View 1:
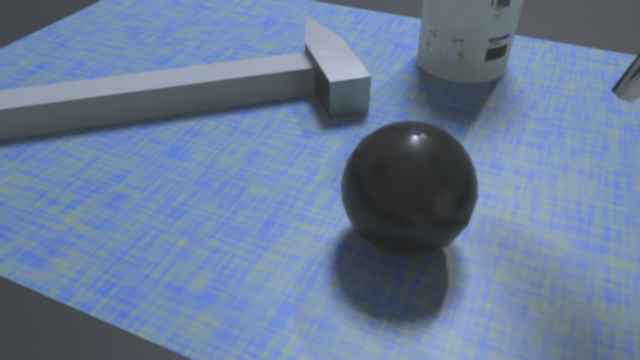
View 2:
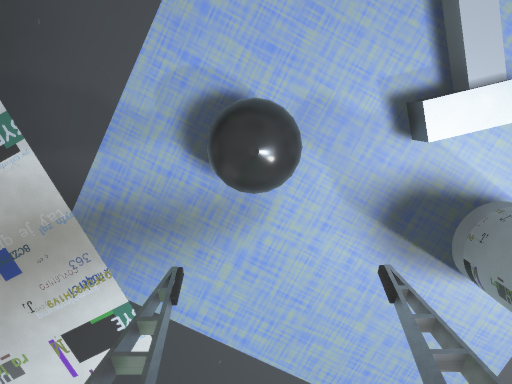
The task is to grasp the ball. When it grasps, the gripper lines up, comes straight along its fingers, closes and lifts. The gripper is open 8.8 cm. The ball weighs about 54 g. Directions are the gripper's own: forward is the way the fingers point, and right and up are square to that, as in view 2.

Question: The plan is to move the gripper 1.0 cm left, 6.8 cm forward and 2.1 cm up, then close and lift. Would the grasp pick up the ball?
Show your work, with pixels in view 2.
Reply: Open fingertips: [182, 161] and [333, 160]
Their height above the table: 3.3 cm
Way in: clear.
The fingers overlap it by 2.0 cm from their tips.
Width at the pads: 5.2 cm
Once gripped, the pads press on it about 15° from head-on.
Weight: about 54 g
Center of mass: [254, 146]
The pads can hold that.
Answer: Yes.
